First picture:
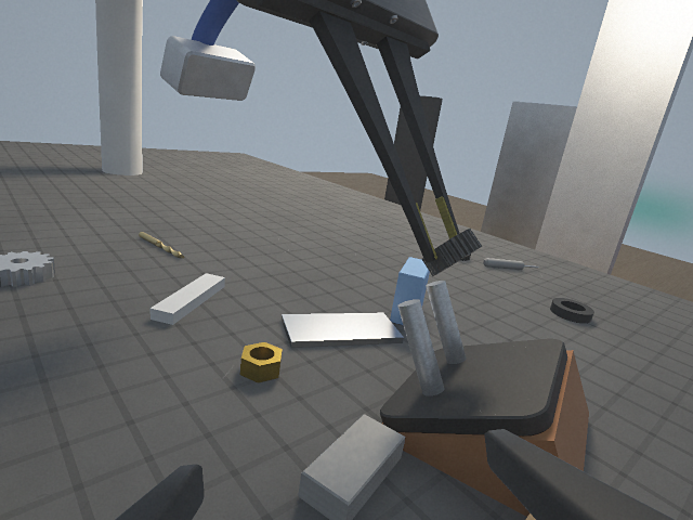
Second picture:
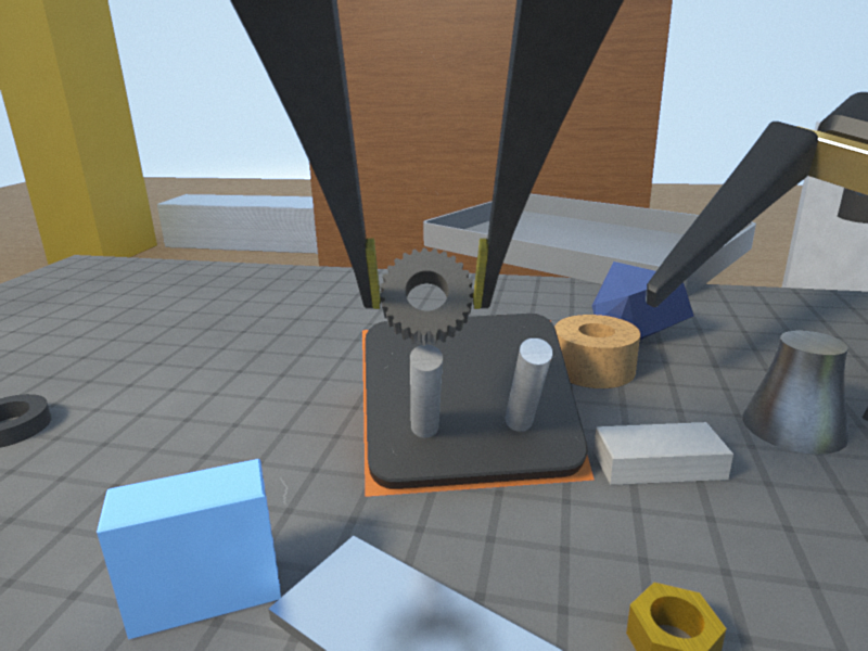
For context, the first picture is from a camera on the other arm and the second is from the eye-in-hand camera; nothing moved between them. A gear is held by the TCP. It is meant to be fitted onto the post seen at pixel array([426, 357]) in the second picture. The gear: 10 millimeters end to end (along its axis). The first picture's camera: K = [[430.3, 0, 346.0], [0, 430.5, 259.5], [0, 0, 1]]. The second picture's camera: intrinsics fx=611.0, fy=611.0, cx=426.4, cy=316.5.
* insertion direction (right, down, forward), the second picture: [-0.01, 0.64, 0.77]
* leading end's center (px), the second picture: x=426, y=302
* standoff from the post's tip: 8.9 mm
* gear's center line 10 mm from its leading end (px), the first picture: x=446, y=244
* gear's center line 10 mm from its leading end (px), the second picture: x=426, y=290
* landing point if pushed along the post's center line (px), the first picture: x=461, y=279
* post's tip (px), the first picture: x=435, y=283
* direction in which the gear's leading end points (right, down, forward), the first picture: [0.51, 0.84, -0.16]
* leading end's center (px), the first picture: x=457, y=261
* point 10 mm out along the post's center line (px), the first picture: x=430, y=264
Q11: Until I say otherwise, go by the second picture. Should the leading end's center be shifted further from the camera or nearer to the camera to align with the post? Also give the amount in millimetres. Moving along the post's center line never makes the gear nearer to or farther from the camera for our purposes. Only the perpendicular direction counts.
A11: 14.6 mm nearer
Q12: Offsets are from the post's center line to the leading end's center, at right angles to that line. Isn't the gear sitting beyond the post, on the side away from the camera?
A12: Yes
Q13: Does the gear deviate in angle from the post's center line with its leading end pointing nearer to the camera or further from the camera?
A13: further
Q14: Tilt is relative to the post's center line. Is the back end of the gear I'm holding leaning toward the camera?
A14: Yes.
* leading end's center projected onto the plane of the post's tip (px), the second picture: x=426, y=320
